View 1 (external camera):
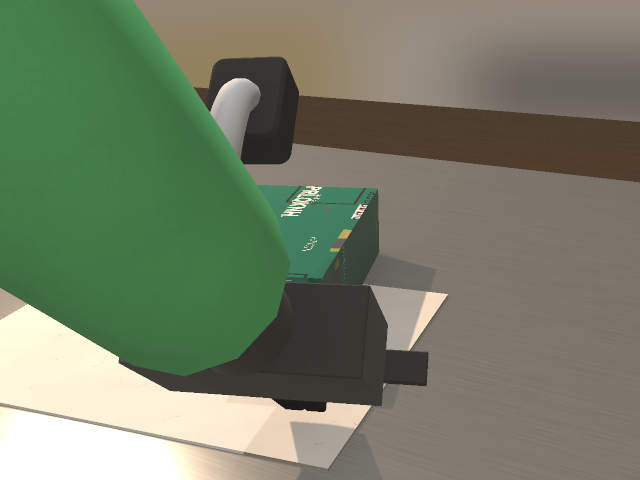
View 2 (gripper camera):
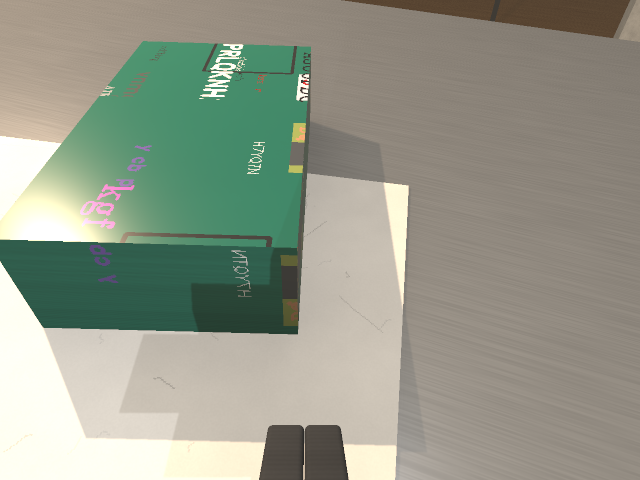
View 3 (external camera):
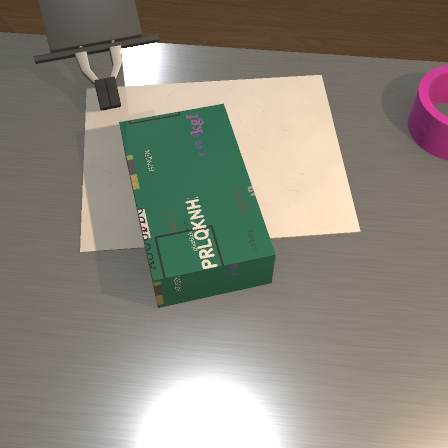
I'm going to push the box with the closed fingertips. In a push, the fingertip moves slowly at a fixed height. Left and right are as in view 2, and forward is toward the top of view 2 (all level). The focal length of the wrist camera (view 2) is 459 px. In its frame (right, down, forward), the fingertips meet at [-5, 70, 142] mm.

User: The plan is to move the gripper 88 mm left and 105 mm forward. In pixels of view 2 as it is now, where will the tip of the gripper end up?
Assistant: [123, 231]

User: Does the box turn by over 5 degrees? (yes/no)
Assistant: yes

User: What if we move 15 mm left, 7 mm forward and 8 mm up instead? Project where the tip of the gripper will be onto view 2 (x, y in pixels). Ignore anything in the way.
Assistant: [256, 431]

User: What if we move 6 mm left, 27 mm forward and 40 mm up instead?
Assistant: [286, 315]
